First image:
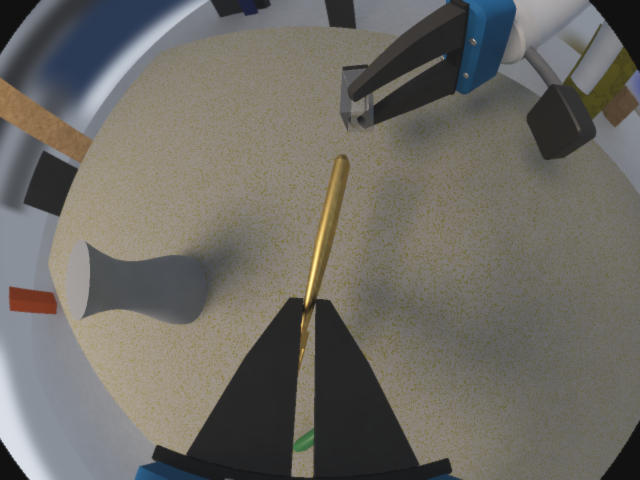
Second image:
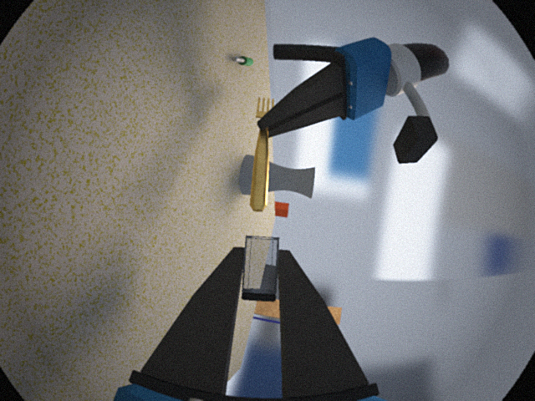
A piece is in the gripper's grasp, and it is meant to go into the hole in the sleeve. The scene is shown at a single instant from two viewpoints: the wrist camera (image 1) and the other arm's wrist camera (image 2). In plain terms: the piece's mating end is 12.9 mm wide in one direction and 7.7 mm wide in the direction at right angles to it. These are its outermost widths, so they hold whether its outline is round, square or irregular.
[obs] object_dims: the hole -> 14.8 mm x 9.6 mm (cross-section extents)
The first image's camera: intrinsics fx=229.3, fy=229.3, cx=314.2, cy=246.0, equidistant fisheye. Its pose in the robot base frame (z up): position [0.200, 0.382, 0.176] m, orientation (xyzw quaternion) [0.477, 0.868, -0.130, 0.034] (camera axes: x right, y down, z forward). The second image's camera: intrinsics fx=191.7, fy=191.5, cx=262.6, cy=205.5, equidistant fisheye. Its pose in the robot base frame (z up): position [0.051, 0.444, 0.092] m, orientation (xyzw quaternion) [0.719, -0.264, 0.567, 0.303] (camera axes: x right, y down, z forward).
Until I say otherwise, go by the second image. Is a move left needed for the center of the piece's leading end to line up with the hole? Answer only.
No

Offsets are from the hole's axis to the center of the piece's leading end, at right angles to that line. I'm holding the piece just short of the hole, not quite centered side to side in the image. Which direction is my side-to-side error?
Leftward.
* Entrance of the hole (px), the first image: (357, 122)
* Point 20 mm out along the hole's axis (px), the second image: (264, 209)

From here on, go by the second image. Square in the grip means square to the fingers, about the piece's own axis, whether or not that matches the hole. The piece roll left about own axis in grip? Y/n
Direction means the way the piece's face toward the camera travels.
No
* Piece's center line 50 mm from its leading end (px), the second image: (261, 157)
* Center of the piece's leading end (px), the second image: (257, 210)
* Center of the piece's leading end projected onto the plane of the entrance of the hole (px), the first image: (345, 127)
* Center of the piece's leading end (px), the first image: (343, 157)

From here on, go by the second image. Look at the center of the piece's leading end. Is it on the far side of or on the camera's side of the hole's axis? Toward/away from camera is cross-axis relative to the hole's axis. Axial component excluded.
Far side

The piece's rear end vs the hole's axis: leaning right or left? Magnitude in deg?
0°

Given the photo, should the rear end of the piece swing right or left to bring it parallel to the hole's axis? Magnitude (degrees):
0°
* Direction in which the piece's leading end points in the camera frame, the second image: [-0.05, 0.91, -0.42]
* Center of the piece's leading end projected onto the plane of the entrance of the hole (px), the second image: (255, 238)
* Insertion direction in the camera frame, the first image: [0.10, -0.99, 0.06]
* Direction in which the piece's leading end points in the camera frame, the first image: [0.23, -0.97, 0.00]
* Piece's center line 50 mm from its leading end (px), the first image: (324, 242)
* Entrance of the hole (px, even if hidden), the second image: (262, 237)
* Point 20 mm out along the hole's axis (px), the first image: (356, 151)

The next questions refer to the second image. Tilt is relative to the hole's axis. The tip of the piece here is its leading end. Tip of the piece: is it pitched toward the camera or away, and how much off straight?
Toward, 8°

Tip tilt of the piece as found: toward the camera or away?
As found, the tip is tilted 8° toward the camera.
